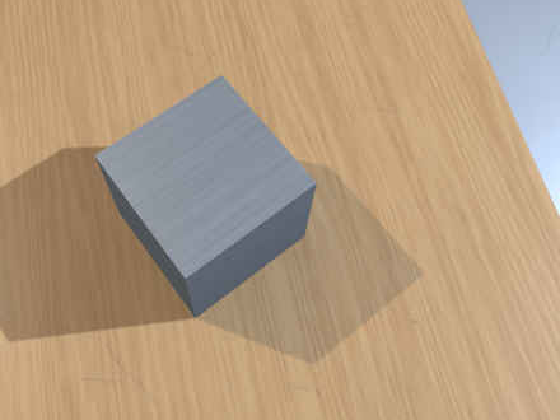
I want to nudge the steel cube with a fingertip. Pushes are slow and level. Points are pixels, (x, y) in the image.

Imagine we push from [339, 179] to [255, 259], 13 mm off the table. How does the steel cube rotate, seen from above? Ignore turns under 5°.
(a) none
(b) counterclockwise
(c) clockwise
c
